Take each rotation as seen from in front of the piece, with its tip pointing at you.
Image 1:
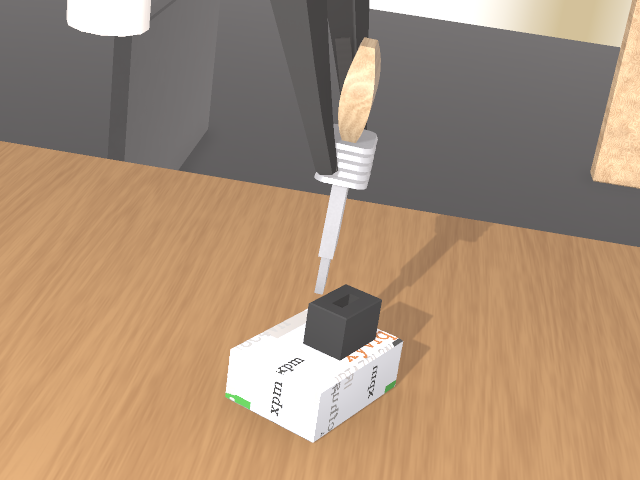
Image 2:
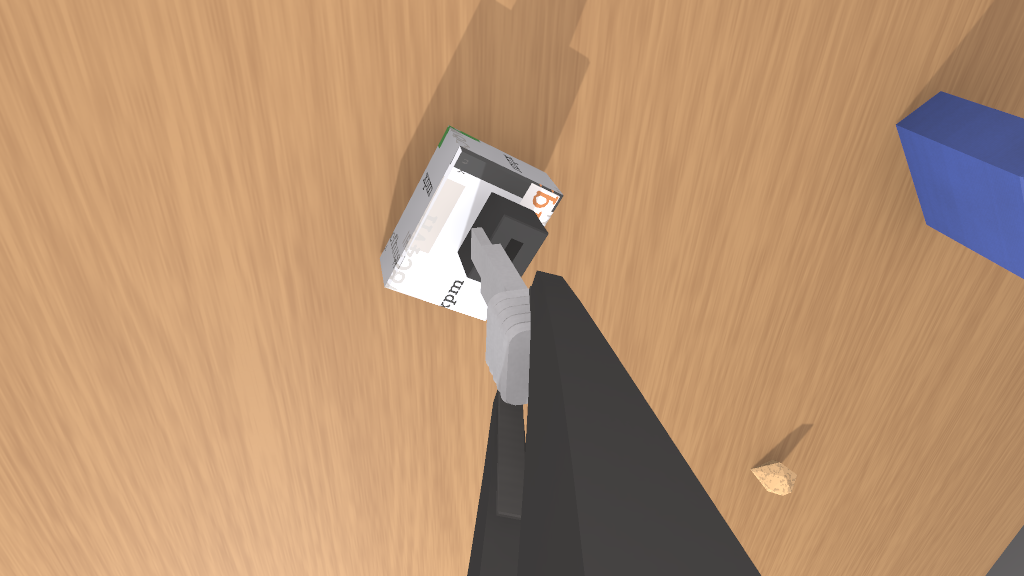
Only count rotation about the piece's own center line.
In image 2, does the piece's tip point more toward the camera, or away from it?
Away

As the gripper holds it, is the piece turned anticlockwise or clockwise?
Clockwise

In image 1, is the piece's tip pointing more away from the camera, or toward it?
Away

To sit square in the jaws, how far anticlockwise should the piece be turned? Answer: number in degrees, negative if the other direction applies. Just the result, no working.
13
